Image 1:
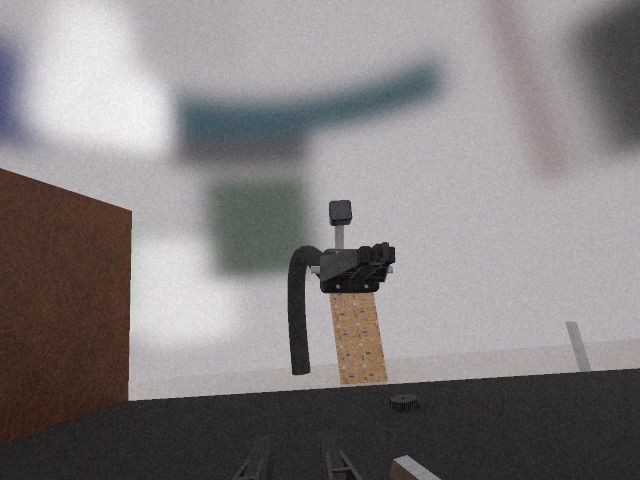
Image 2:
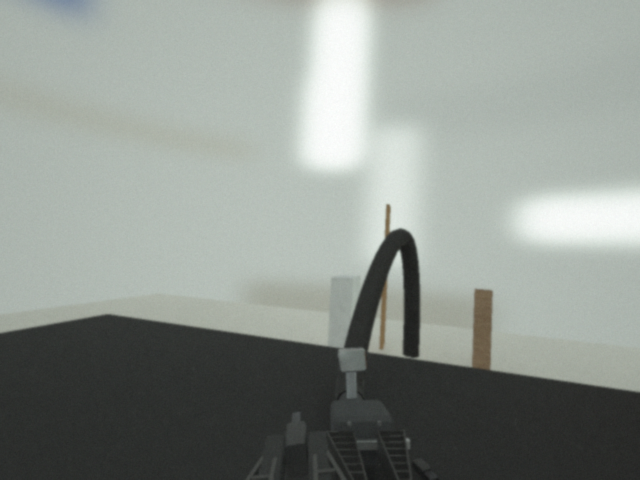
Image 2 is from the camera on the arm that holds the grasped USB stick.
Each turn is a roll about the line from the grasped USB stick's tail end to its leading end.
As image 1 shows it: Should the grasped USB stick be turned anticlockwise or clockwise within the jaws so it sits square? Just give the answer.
Anticlockwise

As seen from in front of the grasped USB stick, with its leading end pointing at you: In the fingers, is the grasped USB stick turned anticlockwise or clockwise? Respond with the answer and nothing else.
Clockwise
